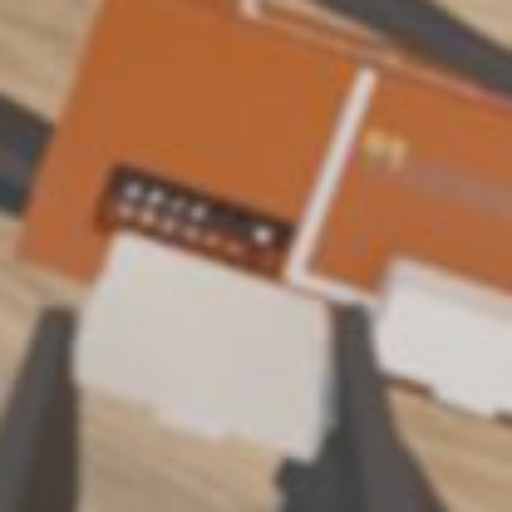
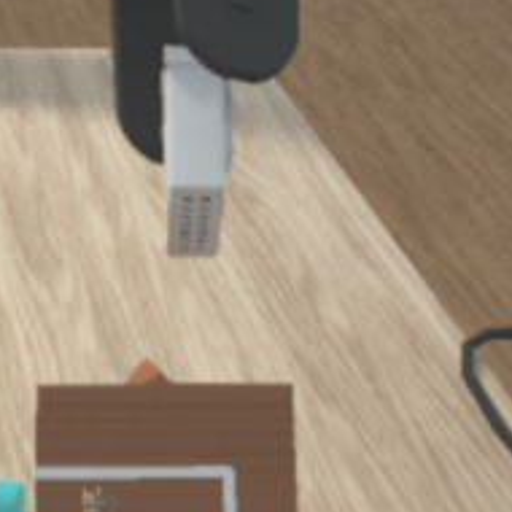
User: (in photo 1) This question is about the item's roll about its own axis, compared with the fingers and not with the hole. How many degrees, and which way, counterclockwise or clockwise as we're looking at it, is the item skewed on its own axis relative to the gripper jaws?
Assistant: 21 degrees clockwise
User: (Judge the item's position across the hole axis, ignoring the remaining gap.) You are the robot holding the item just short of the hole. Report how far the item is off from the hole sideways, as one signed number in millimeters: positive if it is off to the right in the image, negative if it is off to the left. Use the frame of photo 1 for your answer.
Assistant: +1.6 mm
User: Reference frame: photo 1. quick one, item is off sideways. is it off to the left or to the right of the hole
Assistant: to the right
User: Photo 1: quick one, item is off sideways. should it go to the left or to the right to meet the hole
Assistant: to the left
